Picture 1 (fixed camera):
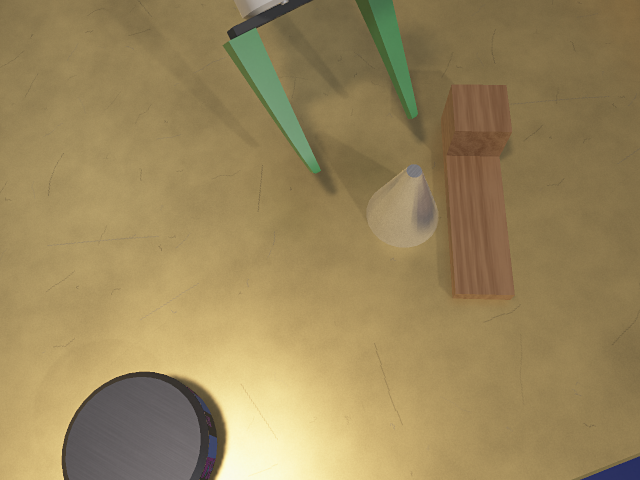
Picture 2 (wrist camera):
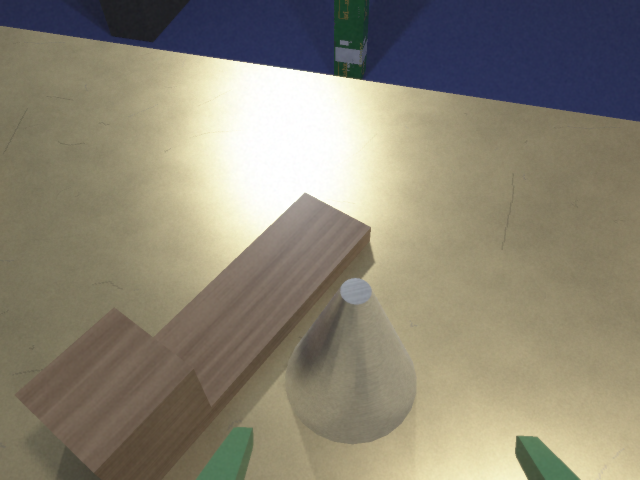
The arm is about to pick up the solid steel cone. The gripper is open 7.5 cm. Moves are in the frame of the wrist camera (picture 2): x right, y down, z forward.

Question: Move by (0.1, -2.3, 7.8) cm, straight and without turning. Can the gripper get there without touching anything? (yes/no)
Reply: no
